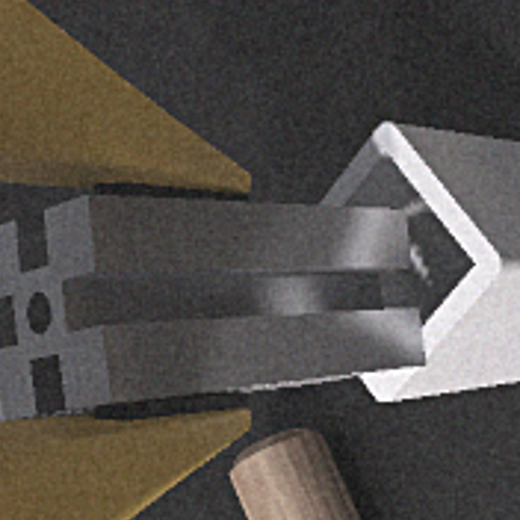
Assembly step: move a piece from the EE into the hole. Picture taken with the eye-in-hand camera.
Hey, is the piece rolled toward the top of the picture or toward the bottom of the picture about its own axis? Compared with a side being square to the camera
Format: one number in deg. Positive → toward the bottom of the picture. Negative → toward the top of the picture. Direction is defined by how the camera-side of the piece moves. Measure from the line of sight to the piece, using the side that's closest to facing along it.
-6.9
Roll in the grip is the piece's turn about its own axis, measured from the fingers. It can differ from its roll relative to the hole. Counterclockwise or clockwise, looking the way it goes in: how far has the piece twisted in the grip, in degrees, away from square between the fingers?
counterclockwise, 8.7 degrees
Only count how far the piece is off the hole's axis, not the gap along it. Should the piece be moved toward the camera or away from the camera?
toward the camera
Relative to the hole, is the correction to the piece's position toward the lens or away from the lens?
Toward the lens
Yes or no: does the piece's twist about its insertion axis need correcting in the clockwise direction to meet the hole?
No
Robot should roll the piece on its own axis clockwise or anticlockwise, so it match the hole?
anticlockwise
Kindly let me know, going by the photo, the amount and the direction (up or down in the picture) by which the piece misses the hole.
Down, 4.7 mm
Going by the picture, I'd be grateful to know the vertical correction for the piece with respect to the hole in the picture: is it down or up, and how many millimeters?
Up, 4.7 mm
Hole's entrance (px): (383, 262)
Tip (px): (355, 299)
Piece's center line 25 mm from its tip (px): (221, 305)
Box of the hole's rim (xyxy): [301, 150, 475, 374]
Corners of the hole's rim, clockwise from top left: (385, 150), (475, 264), (383, 374), (301, 260)
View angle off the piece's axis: 39.4 degrees
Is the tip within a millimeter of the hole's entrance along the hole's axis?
Yes
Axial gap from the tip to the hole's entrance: 0.2 mm
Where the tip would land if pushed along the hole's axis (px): (356, 299)
